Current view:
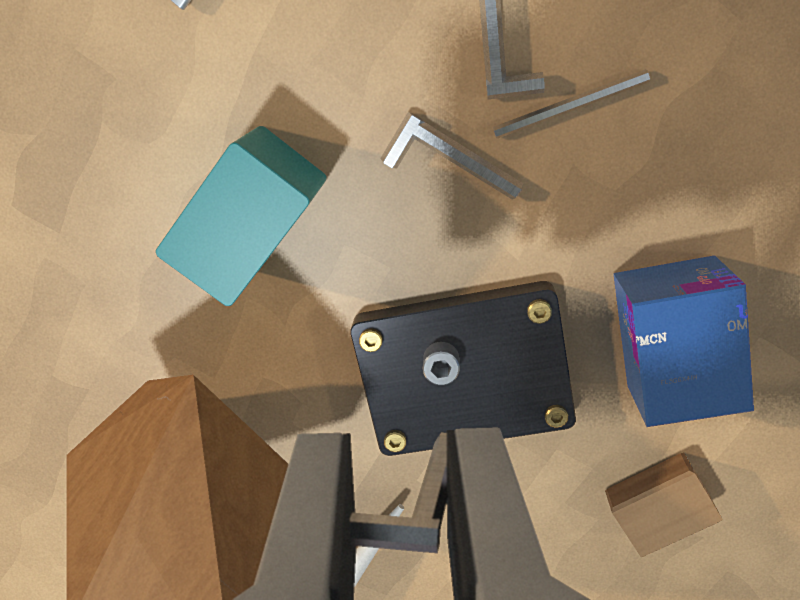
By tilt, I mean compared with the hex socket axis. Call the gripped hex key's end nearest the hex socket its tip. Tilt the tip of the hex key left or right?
Left

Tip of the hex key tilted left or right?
Right

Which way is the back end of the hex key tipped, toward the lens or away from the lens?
Toward the lens

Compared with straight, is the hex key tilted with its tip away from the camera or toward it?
It's tilted with its tip away from the camera.

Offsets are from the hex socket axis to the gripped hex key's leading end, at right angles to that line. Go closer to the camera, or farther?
Farther.

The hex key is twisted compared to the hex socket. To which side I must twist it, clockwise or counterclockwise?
Counterclockwise

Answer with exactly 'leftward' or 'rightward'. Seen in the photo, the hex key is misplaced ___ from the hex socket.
rightward

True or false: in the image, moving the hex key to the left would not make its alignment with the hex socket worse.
True
